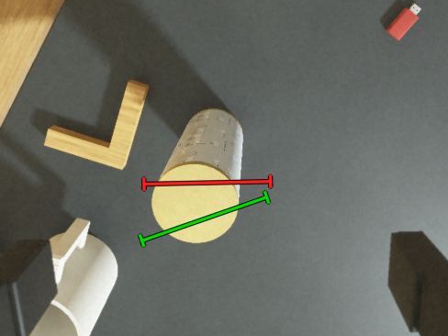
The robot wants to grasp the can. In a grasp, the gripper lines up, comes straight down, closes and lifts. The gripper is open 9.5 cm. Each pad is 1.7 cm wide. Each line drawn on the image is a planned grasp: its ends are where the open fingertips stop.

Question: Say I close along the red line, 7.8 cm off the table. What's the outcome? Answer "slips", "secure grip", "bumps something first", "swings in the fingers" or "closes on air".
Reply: secure grip
